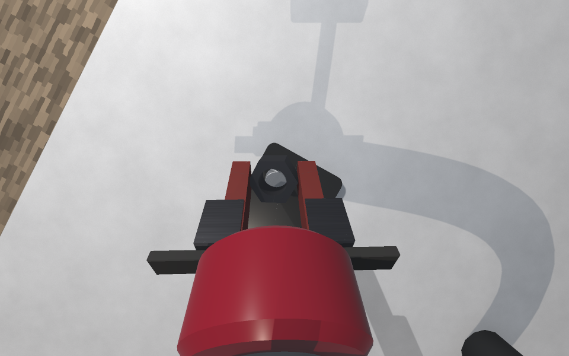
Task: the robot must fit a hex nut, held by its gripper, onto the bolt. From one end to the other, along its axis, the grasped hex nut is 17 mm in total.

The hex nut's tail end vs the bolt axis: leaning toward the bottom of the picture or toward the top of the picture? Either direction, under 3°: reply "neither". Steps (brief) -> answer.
Leading end at [275, 174]
10 mm back along its center line: [273, 179]
If it were straight, that would be at [275, 176]
The difference has a component of 3.1 px toward the bottom of the picture
At about 1.33 px/mm, that's 3.1 / 1.33 = 2.3 mm
Its tail end leans asin(2.3 / 10) = 13° that way, so its leading end points toward the top of the picture
Answer: Down
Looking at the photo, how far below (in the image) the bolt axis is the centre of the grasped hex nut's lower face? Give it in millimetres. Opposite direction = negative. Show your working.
Leading end at [275, 174], bolt at [275, 182]
Gap along the axis ≈ 14.8 mm
Pushed straight on, it lands at [275, 173]
Its miss has a component of 9.8 px toward the top of the picture
Scale that way ≈ 1.16 px/mm
Offset = 9.8 / 1.16 = 8.4 mm
Answer: -8.4
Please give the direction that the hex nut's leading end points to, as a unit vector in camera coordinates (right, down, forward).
[0.13, -0.34, 0.93]
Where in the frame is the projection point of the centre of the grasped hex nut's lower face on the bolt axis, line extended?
[275, 185]
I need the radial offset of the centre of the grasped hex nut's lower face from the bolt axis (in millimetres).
8.5
